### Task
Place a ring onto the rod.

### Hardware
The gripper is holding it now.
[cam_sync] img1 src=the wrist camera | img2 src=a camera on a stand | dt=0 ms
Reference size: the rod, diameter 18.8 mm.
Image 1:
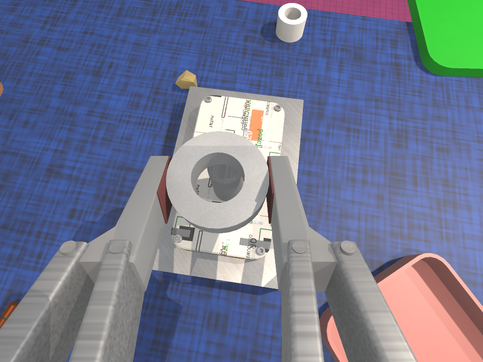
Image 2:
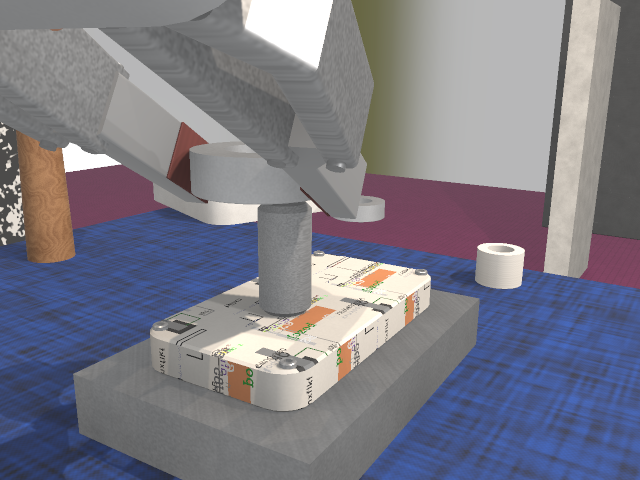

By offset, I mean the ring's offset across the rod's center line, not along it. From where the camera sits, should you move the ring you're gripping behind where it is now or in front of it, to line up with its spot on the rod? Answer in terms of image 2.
Behind
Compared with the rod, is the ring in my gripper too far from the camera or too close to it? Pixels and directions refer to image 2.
It's too close to the camera.
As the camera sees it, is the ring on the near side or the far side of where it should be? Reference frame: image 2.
the near side
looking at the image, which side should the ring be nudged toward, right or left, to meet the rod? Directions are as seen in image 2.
right
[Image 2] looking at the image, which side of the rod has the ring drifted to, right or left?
left
